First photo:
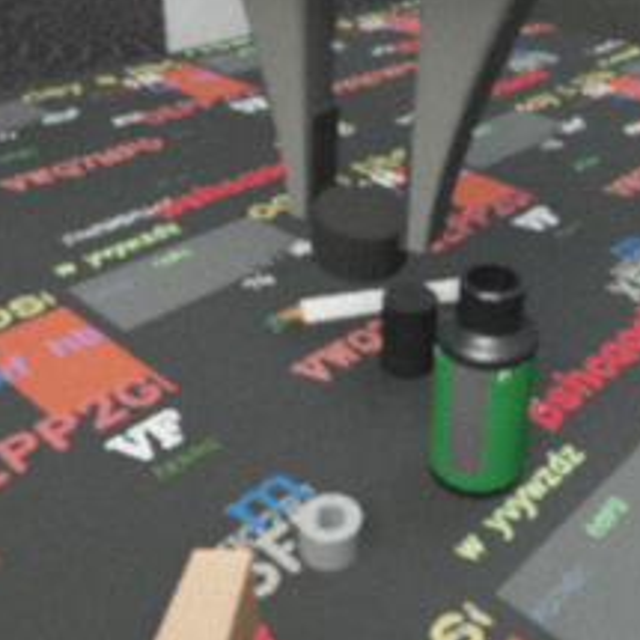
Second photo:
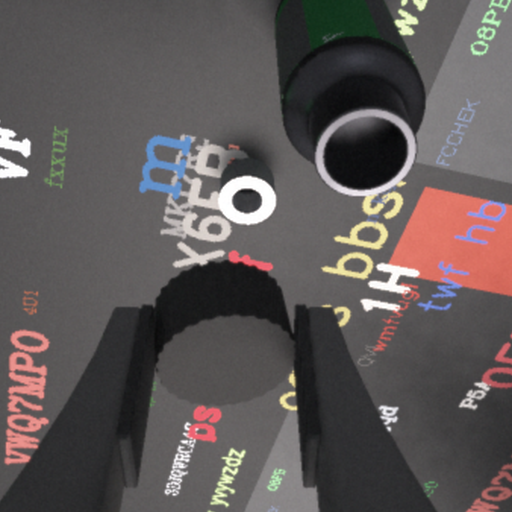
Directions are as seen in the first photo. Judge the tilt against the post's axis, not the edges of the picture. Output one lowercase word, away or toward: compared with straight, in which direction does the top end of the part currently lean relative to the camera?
toward

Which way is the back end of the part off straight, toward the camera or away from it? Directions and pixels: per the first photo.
Toward the camera, by 7°.

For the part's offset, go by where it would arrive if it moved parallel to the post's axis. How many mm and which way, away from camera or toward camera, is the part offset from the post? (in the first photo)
12 mm toward the camera.

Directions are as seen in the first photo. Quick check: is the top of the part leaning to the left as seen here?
No.

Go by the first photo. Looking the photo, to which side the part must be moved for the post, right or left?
Right

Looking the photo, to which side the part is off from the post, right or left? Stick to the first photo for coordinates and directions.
Left
